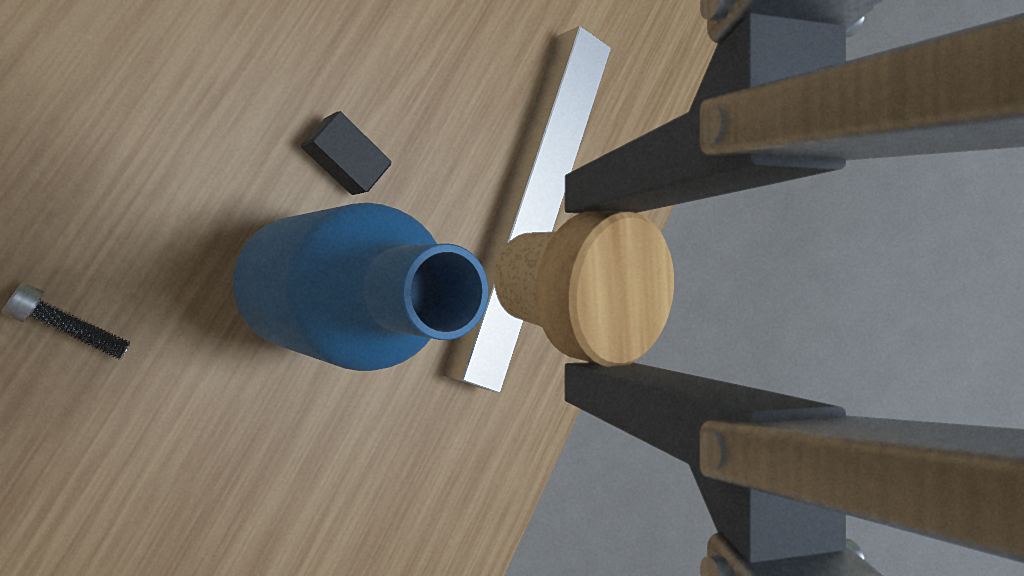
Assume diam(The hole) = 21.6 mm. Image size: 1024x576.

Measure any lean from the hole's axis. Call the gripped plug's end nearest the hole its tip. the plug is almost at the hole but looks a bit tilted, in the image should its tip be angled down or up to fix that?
its tip should be angled down.
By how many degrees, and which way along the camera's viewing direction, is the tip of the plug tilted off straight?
8.5° toward the camera
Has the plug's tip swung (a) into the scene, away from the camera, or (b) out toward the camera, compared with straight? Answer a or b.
b
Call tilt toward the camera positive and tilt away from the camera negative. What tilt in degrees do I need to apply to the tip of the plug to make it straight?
-8.5°
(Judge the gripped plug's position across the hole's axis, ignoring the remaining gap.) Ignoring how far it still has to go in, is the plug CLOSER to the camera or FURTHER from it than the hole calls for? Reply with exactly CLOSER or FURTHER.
CLOSER
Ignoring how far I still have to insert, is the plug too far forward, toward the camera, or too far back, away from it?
It's too far forward.
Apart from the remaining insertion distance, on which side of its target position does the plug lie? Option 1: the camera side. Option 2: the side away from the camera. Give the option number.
1
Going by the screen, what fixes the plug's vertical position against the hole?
Bring it lower
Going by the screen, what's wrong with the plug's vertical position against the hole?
It's high
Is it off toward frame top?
Yes
